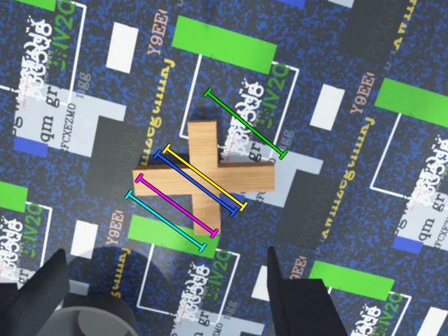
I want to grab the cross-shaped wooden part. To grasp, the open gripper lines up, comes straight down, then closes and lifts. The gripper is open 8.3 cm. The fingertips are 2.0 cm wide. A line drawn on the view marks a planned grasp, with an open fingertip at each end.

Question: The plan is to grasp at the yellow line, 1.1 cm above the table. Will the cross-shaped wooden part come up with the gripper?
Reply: Yes.
